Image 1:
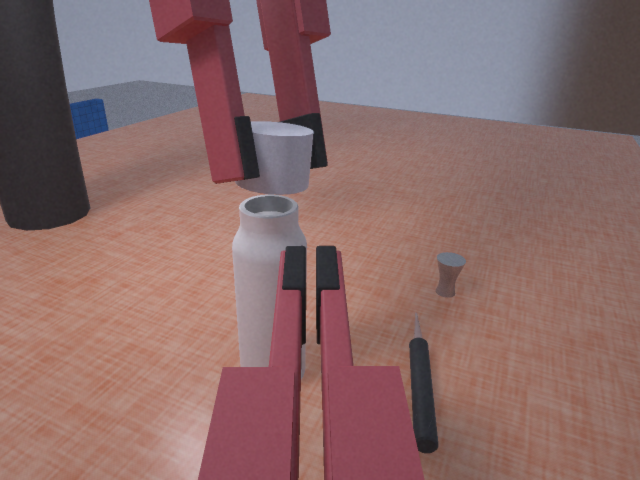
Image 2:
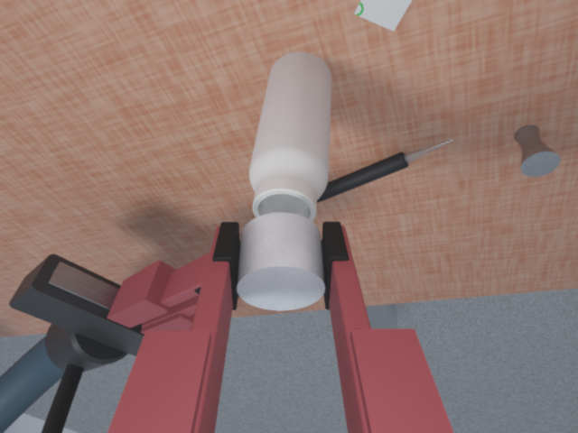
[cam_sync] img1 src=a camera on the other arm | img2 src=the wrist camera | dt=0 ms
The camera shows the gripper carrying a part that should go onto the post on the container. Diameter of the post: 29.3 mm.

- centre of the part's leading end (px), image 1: [272, 183]
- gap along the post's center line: 12.3 mm

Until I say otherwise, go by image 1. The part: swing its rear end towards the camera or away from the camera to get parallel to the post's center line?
towards

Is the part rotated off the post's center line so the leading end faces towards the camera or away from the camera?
towards
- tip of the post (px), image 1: [268, 205]
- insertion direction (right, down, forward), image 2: [0.09, -0.77, 0.64]
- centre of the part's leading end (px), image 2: [280, 237]
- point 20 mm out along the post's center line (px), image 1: [267, 166]
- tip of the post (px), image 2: [284, 211]
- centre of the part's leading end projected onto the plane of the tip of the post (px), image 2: [283, 216]

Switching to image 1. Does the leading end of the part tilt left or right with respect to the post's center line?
left

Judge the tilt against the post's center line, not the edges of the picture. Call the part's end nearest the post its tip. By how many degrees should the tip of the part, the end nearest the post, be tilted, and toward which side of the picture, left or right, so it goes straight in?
4° to the right

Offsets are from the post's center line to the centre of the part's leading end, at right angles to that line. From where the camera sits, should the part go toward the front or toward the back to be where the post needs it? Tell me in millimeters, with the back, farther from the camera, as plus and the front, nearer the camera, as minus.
+2.6 mm
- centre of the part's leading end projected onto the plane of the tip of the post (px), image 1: [272, 207]
